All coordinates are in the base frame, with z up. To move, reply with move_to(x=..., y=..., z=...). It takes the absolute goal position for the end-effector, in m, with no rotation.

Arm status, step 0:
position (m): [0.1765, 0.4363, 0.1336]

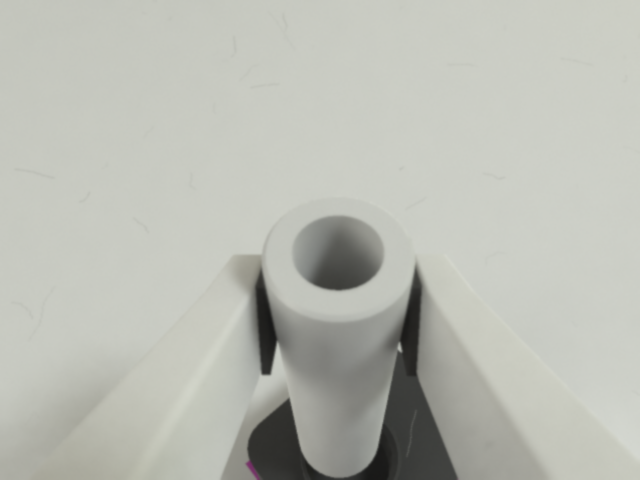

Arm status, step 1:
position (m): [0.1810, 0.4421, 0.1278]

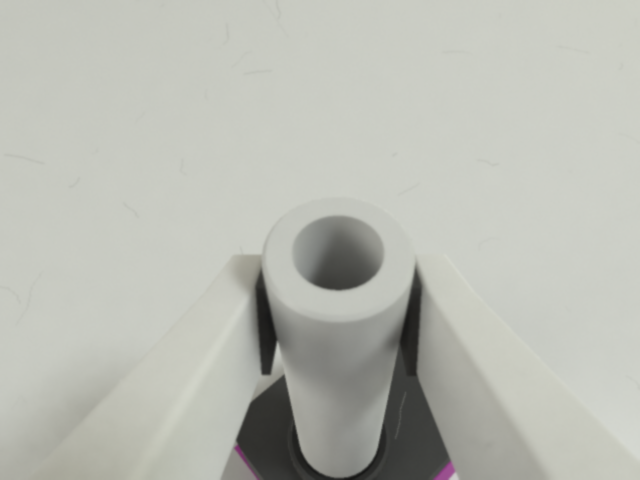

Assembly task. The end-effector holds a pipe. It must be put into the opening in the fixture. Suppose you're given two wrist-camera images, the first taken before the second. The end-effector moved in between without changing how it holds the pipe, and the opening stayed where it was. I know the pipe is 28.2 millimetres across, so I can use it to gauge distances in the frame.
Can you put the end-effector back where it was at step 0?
move_to(x=0.1765, y=0.4363, z=0.1336)
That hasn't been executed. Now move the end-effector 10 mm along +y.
move_to(x=0.1810, y=0.4521, z=0.1278)
